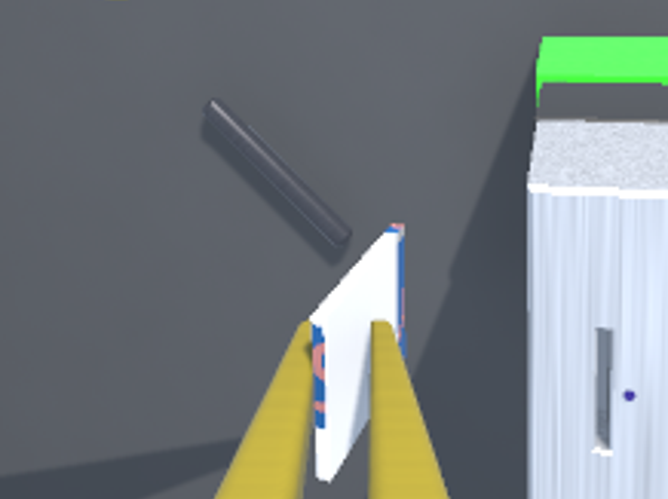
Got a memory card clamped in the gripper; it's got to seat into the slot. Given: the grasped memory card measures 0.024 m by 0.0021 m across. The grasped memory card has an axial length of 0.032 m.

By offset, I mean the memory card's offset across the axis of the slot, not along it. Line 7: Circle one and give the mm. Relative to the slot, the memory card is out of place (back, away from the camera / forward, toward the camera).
Forward, toward the camera, 20.1 mm
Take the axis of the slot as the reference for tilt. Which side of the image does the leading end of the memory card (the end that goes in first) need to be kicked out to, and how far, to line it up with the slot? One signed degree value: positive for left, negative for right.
7°
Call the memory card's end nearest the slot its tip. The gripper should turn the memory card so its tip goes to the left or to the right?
So the tip goes to the left.
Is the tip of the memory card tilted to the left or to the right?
The tip is tilted to the right.
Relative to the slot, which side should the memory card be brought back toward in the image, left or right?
Right
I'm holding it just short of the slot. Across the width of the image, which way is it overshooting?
To the left.
